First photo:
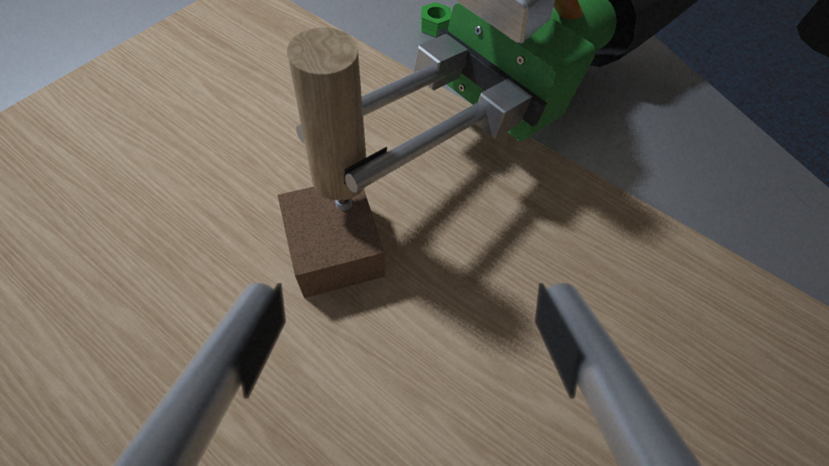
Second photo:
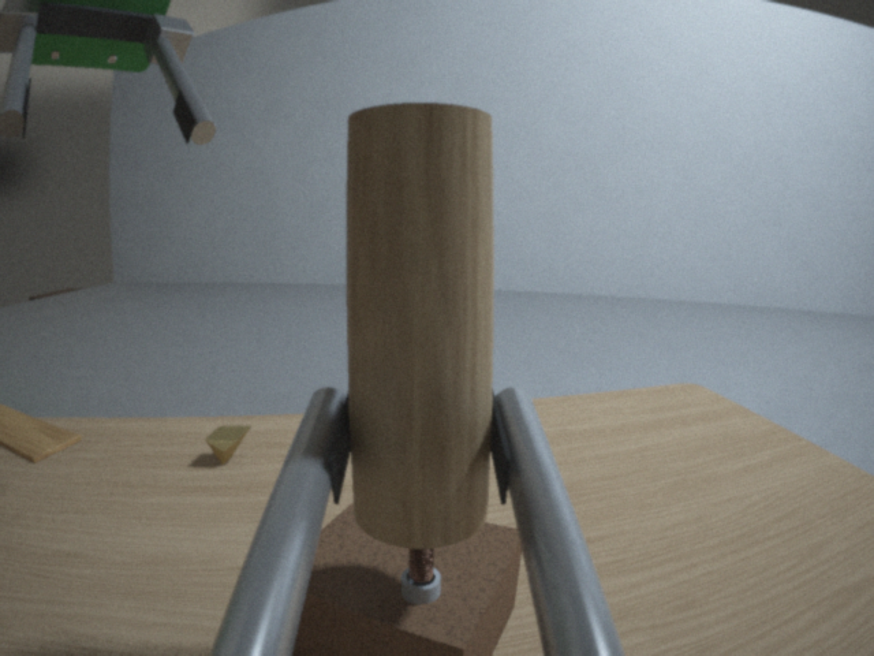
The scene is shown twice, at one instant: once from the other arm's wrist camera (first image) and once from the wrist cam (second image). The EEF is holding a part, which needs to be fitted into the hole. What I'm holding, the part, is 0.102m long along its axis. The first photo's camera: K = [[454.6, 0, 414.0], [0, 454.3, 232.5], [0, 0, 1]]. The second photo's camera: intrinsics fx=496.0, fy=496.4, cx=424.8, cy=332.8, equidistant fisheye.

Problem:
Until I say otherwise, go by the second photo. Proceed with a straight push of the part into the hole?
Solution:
Yes. It's lined up and straight, so slide it straight in.
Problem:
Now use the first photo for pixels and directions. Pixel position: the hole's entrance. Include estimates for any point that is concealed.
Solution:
(343, 198)
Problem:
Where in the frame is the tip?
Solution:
(342, 198)
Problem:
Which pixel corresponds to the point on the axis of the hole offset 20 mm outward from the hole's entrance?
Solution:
(340, 178)
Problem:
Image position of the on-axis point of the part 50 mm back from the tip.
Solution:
(335, 140)
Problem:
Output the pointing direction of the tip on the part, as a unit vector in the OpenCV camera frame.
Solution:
[-0.06, 0.50, 0.87]
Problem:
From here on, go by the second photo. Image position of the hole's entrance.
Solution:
(420, 577)
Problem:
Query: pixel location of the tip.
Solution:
(421, 574)
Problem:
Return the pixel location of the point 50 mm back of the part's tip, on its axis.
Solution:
(420, 383)
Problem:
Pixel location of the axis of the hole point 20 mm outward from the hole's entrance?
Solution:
(420, 511)
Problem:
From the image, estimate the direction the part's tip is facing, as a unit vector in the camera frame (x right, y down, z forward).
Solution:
[0.00, 0.97, 0.23]
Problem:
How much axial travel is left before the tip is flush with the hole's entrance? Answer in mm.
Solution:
1 mm
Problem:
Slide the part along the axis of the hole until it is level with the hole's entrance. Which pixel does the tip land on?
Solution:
(421, 576)
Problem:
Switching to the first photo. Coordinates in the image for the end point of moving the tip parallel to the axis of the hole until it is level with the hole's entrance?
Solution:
(343, 198)
